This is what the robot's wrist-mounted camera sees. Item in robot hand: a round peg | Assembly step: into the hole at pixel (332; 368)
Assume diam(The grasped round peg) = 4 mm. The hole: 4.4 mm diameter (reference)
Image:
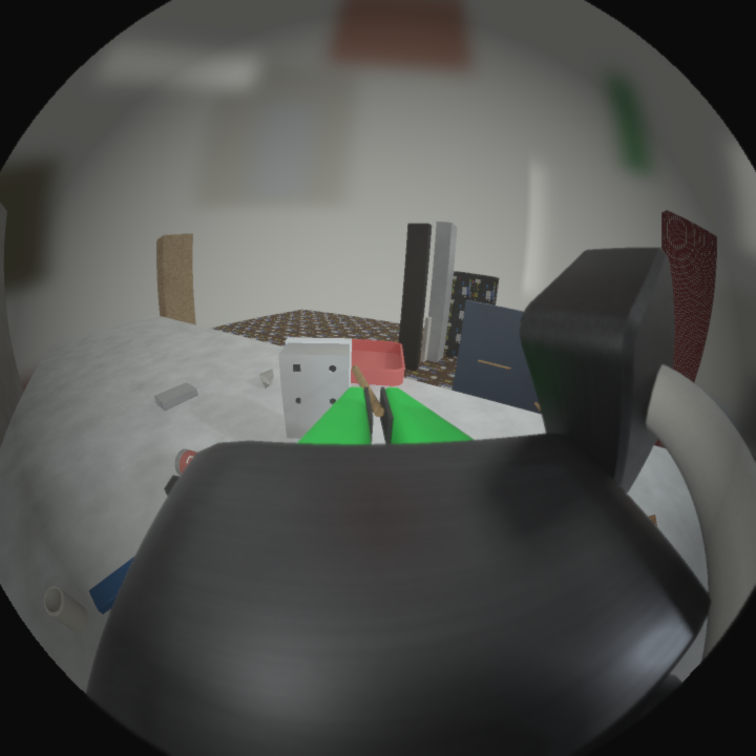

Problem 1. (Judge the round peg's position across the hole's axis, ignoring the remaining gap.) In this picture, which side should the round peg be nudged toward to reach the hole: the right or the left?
It should be nudged toward the left.
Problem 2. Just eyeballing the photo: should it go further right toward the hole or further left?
It should go further left.
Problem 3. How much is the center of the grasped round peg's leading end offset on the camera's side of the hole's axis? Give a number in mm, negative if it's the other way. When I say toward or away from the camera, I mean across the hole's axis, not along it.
2.3
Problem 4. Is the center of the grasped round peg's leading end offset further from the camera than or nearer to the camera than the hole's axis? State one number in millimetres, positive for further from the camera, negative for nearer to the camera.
-2.3
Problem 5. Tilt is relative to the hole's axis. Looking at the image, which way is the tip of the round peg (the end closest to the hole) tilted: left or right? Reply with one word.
left
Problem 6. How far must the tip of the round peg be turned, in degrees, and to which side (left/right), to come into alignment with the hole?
6.5 degrees, right
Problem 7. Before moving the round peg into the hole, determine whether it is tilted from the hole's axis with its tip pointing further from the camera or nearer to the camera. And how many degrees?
Further, 5.9°
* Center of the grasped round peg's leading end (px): (355, 368)
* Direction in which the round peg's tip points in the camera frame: [-0.22, -0.29, 0.93]
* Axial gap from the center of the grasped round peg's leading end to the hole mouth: 4.4 mm
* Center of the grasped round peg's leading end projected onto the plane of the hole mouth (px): (354, 365)
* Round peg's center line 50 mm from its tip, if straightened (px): (358, 412)
